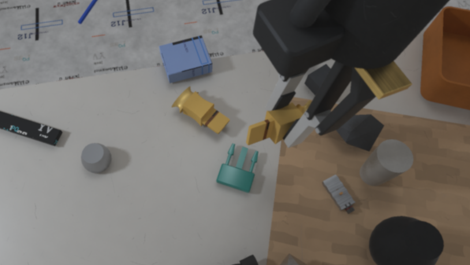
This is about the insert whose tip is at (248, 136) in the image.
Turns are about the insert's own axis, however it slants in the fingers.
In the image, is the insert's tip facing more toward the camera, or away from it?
Toward

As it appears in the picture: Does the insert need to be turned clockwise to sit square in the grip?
Yes
